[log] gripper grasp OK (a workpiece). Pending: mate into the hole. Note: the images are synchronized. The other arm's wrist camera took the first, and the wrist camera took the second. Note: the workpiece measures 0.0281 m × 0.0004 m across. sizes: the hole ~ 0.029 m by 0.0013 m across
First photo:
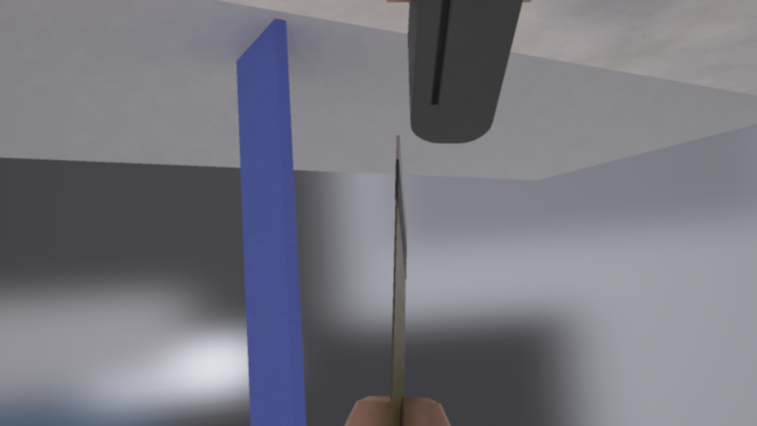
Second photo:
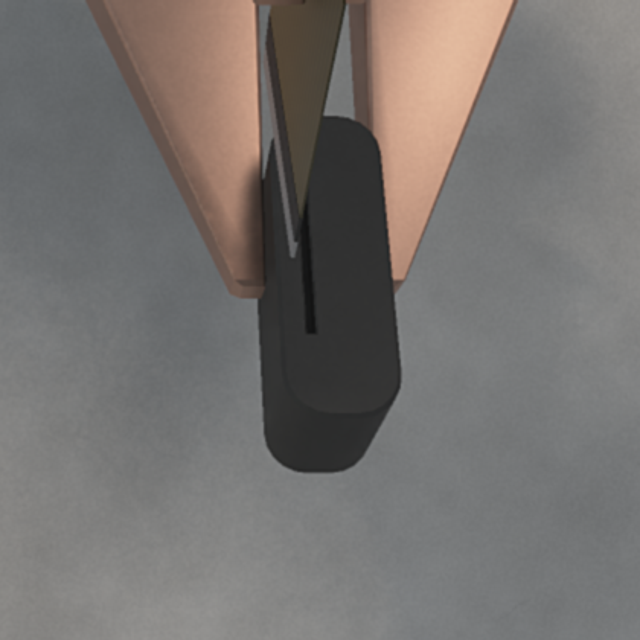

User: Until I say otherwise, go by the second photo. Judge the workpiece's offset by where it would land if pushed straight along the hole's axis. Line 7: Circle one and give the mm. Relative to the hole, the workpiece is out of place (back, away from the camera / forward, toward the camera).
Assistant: Forward, toward the camera, 4 mm
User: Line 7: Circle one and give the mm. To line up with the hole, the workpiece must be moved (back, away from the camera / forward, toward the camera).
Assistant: Back, away from the camera, 4 mm
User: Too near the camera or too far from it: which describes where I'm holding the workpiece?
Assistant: Too near the camera.
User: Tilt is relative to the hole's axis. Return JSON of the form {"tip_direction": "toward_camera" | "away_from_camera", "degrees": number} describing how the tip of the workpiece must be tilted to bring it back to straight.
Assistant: {"tip_direction": "toward_camera", "degrees": 2.1}
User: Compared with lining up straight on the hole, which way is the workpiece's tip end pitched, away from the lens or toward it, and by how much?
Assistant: Away from the lens, 2.1°
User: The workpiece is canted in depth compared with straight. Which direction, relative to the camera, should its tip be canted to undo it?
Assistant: Toward the camera
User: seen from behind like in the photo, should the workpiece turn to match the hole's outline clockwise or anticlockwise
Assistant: clockwise
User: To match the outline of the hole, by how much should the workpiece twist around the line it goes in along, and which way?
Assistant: Clockwise, 4.4°.
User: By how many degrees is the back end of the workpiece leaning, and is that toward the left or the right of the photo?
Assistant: 1.5°, toward the left.
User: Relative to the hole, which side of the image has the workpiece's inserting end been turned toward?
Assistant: Right
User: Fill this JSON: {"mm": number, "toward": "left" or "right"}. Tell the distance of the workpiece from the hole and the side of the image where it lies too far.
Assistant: {"mm": 6, "toward": "left"}
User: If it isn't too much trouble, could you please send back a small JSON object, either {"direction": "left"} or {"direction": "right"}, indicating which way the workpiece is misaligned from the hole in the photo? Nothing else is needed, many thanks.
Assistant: {"direction": "left"}
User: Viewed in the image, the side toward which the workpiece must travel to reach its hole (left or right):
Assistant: Right
